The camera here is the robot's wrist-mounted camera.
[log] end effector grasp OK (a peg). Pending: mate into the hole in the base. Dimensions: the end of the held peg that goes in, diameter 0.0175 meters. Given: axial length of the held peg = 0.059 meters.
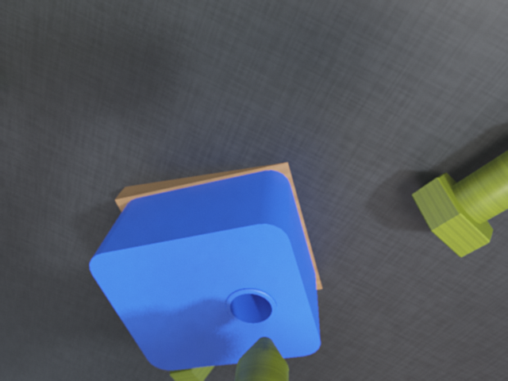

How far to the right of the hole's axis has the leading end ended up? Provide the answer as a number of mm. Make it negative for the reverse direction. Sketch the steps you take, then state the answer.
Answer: Leading end at (265, 341), hole at (251, 308)
Gap along the axis ≈ 23.4 mm
Pushed straight in, it lands at (268, 293)
Its miss has a component of 16.2 px to the right
Scale that way ≈ 2.41 px/mm
Offset = 16.2 / 2.41 = 6.7 mm
=> 6.7
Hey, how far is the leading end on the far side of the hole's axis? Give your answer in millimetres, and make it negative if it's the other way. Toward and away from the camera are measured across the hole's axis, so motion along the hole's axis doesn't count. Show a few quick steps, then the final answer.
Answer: Leading end at (265, 341), hole at (251, 308)
Gap along the axis ≈ 23.4 mm
Pushed straight in, it lands at (268, 293)
Its miss has a component of 17.2 px nearer to the camera
Scale that way ≈ 1.7 px/mm
Offset = 17.2 / 1.7 = 10.1 mm
=> -10.1
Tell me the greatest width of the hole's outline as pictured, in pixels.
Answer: 42 px
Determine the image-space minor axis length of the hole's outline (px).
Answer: 29 px
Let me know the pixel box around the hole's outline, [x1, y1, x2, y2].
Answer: [230, 293, 272, 323]
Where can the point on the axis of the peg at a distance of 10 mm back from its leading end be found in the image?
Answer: (262, 366)
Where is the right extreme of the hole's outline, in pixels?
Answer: (272, 311)
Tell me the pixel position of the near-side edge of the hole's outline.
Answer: (252, 293)
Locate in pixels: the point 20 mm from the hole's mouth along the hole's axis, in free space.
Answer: (246, 349)
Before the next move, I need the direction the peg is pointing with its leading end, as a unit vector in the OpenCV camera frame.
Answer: [0.11, -0.52, 0.85]
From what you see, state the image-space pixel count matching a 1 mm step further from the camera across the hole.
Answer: 1.6
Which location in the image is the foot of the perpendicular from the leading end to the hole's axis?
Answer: (245, 357)
